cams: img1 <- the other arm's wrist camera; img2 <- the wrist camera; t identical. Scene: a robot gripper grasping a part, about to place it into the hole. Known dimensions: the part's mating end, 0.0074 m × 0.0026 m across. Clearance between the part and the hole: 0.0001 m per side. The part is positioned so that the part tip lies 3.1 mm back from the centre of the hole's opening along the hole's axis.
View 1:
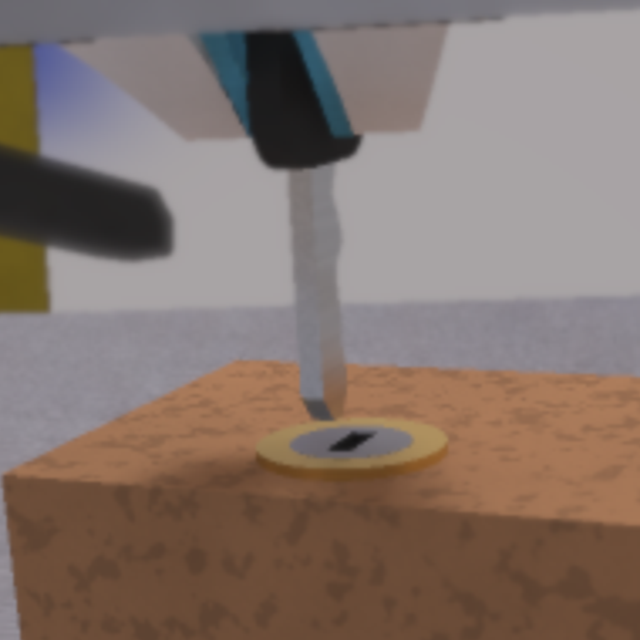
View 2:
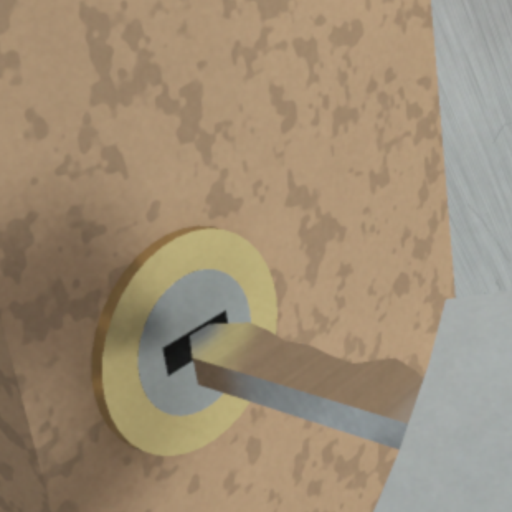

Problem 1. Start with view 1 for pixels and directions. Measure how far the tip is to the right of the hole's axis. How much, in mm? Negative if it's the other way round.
-2.4
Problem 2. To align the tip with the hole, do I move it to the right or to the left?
Right
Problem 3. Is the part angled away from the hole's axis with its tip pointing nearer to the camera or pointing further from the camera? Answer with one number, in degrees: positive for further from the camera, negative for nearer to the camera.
0
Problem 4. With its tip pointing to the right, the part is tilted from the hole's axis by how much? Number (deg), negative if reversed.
0
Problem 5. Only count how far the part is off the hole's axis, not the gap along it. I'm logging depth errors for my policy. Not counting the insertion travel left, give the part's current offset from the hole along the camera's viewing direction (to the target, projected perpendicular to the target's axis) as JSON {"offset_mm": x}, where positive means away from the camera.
{"offset_mm": -1.2}
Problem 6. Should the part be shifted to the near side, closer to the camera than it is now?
No
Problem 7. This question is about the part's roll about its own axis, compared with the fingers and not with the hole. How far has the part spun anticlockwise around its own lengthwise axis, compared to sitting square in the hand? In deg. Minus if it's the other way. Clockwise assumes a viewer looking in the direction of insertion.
-13
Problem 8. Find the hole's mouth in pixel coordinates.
(351, 442)
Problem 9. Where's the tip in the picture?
(327, 417)
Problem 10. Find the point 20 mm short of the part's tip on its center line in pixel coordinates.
(317, 228)
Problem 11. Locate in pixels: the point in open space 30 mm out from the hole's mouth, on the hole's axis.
(339, 157)
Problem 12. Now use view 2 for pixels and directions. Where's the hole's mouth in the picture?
(197, 342)
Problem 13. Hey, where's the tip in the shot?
(202, 343)
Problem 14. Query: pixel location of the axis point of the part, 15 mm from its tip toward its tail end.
(336, 383)
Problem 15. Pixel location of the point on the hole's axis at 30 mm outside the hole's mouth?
(477, 428)
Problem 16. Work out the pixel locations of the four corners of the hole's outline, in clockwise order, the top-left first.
(161, 347), (225, 309), (230, 337), (167, 376)
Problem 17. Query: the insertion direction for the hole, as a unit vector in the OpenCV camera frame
[-0.85, -0.16, 0.49]
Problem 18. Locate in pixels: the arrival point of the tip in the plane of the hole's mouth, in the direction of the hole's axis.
(176, 335)
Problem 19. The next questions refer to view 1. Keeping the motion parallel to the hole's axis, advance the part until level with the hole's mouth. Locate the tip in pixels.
(329, 446)
